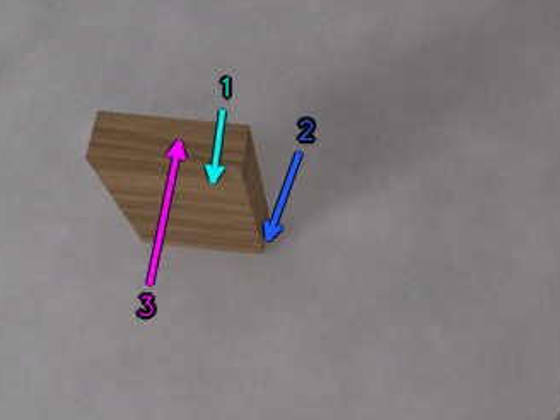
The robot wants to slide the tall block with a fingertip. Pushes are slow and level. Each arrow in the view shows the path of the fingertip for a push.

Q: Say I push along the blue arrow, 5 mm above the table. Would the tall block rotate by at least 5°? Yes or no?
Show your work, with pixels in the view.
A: The push goes from [298, 153] to [268, 237].
In the view, it goes mostly down.
The center of mass is at [190, 190]. Projected to the push's height, it's at [205, 226].
The push's line passes right of the center of mass.
Pushing down, right of the center of mass, turns it clockwise.
Answer: Yes
